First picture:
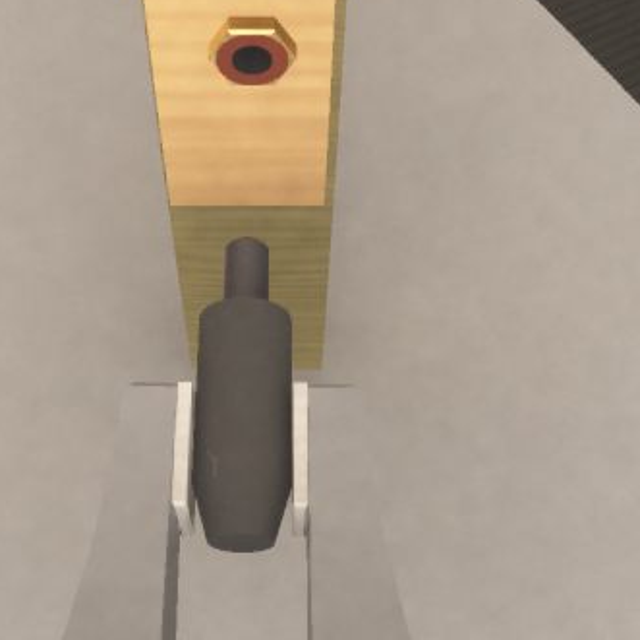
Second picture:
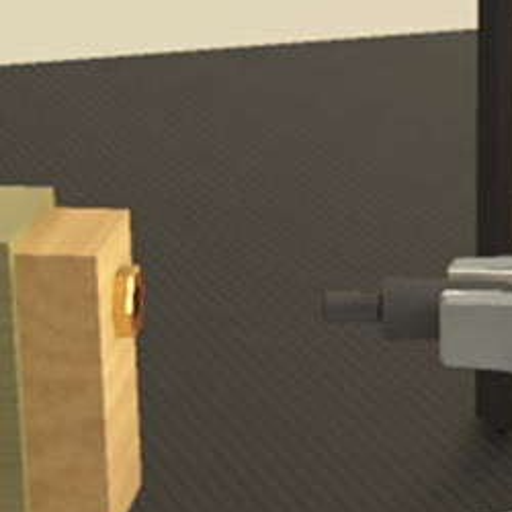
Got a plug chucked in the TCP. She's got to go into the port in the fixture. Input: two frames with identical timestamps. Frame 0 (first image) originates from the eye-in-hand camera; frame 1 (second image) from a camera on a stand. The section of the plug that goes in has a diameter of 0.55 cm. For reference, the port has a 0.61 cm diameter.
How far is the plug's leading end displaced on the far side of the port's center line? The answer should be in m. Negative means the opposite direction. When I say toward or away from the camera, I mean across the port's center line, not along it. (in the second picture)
-0.0001
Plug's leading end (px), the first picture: [247, 245]
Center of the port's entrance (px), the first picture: [252, 60]
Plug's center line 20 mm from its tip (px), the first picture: [244, 388]
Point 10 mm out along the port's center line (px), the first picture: [250, 110]
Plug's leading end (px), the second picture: [322, 306]
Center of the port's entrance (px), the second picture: [137, 301]
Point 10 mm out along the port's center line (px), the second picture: [193, 303]
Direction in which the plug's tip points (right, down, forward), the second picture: [-1.00, -0.02, -0.02]
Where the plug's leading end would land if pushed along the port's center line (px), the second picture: [136, 302]
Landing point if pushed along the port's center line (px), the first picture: [251, 60]
